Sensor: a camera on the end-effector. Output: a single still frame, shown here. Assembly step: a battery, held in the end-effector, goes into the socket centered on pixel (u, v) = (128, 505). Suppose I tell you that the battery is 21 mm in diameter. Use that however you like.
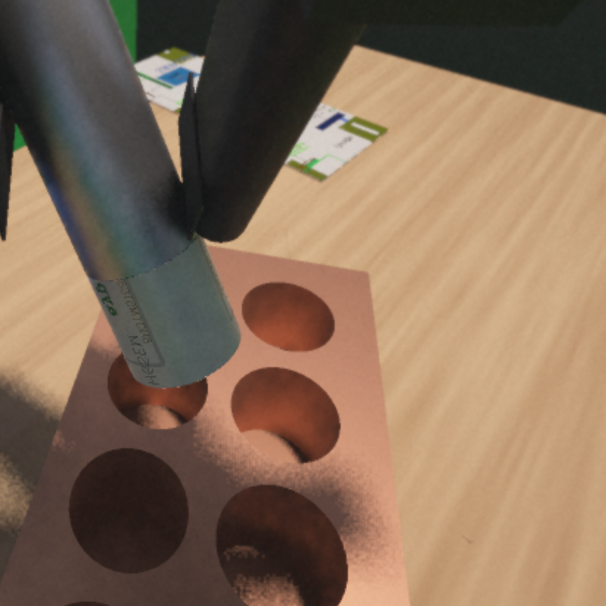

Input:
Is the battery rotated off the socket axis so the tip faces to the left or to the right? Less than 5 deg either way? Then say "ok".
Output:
right
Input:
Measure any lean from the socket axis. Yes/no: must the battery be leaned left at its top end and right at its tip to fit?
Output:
no
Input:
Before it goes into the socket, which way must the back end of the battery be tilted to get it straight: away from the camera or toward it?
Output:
The back end must be tilted 18° toward the camera.
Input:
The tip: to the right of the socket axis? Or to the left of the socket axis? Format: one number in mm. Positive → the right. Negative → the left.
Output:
8.6
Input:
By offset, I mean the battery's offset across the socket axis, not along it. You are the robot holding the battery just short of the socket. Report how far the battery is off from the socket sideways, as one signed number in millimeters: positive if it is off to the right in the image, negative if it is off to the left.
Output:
+8.6 mm
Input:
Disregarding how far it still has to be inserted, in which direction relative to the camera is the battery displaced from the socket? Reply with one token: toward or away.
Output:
away
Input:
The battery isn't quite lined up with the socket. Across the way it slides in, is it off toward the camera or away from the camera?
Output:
away
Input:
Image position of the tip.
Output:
(185,349)
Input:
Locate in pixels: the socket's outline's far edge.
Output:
(133,448)
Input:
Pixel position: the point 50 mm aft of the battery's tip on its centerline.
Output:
(74,92)
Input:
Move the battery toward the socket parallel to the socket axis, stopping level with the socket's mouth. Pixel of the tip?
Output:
(176,436)
